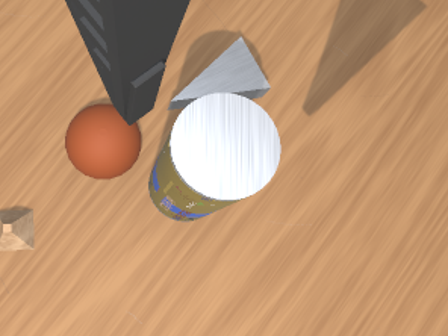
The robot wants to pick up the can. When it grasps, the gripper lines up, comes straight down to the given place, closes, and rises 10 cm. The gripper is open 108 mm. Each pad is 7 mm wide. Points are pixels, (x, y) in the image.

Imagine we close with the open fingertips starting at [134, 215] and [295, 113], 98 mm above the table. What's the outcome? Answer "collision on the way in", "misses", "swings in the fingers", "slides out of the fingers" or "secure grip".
secure grip
